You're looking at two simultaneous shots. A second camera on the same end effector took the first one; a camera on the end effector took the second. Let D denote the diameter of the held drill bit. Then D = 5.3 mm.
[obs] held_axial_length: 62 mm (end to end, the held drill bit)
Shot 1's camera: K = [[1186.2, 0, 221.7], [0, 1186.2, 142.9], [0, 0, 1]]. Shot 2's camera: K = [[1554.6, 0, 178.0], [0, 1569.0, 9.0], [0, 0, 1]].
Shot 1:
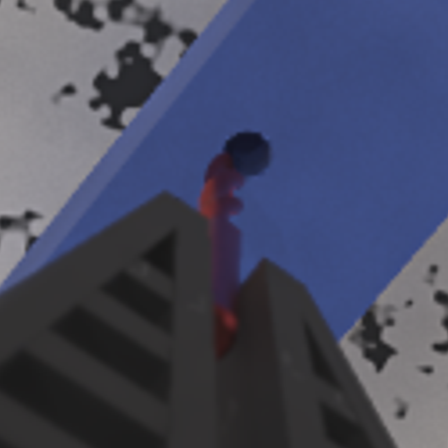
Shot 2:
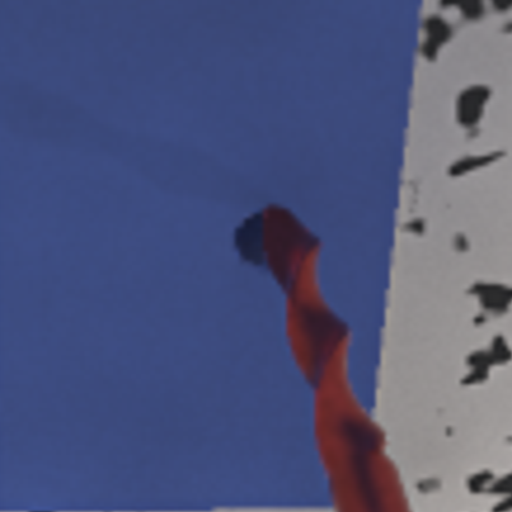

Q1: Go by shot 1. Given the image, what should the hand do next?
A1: Shift the held drill bit 0.0029 m right and 0.0018 m up in the image. Then guide it straight in.
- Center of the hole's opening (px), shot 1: [247, 154]
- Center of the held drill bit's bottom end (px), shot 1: [225, 170]
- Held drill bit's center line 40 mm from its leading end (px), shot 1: [214, 256]
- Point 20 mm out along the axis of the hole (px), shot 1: [251, 192]
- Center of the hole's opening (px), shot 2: [268, 240]
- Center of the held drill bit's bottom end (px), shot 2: [285, 222]
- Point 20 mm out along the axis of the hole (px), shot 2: [295, 373]
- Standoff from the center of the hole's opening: 0.0018 m
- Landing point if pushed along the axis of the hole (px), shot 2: [283, 212]
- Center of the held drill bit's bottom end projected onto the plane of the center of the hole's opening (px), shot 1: [225, 167]
